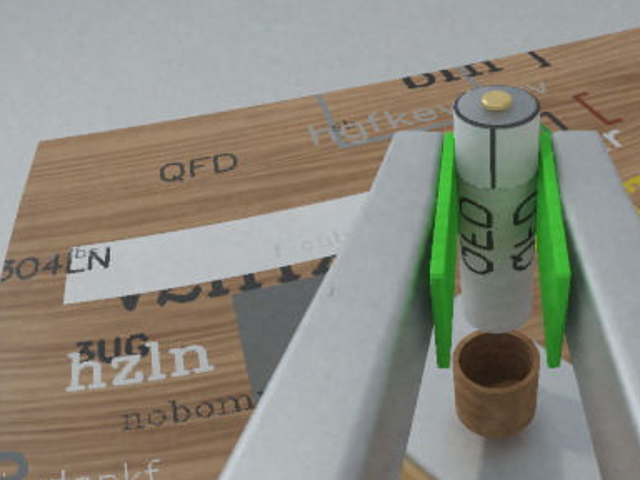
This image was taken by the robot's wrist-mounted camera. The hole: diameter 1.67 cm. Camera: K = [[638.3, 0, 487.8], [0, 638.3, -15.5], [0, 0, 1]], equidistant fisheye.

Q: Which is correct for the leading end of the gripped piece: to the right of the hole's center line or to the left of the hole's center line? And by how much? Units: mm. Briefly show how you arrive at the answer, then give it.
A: Bottom at (497, 308), hole at (496, 359)
Gap along the axis ≈ 16.4 mm
Pushed straight in, it lands at (496, 355)
Its miss has a component of 0.3 px to the right
Scale that way ≈ 4.52 px/mm
Offset = 0.3 / 4.52 = 0.1 mm
Answer: 0.1 mm right
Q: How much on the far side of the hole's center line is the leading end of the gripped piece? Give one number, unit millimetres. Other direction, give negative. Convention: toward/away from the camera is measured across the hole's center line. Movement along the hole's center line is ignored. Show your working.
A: Bottom at (497, 308), hole at (496, 359)
Gap along the axis ≈ 16.4 mm
Pushed straight in, it lands at (496, 355)
Its miss has a component of 3.9 px further from the camera
Scale that way ≈ 3.39 px/mm
Offset = 3.9 / 3.39 = 1.2 mm
Answer: 1.2
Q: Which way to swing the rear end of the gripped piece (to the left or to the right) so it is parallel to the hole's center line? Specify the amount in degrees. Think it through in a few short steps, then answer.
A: Bottom at (497, 308)
50 mm back along its center line: (496, 104)
If it were straight, that would be at (498, 103)
The difference has a component of 1.2 px to the left
At about 6.1 px/mm, that's 1.2 / 6.1 = 0.2 mm
Its rear end leans asin(0.2 / 50) = 0° that way
Answer: 0°
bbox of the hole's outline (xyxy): [458, 331, 533, 388]
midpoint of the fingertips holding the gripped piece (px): (496, 179)
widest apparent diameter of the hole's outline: 75 px
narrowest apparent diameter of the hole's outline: 56 px
